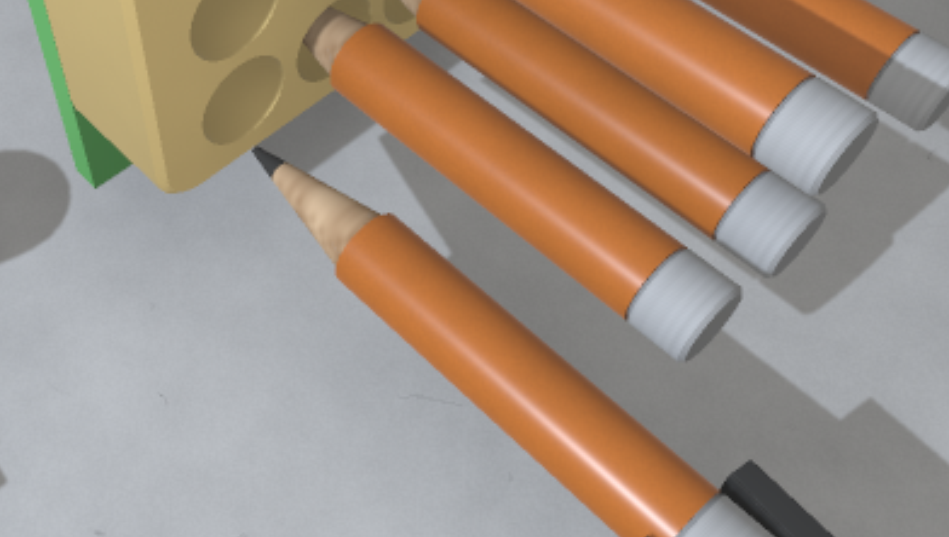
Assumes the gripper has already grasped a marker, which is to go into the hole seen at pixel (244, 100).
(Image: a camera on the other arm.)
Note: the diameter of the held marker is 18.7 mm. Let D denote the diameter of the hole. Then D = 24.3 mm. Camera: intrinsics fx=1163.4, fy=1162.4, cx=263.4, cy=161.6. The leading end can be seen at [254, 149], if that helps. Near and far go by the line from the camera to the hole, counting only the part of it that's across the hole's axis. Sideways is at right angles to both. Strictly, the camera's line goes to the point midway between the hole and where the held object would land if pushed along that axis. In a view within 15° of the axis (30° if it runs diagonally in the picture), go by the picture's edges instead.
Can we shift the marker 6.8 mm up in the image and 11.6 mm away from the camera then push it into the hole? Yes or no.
No. That move goes the wrong way. Move the marker 6.8 mm up in the image and 11.6 mm toward the camera. Then push it straight in.
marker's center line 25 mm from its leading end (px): [327, 213]
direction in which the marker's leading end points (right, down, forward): [-0.65, -0.58, 0.49]
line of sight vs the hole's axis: 58°
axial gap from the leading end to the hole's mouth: 3.7 mm
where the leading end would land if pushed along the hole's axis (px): [244, 140]
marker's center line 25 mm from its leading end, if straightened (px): [327, 212]
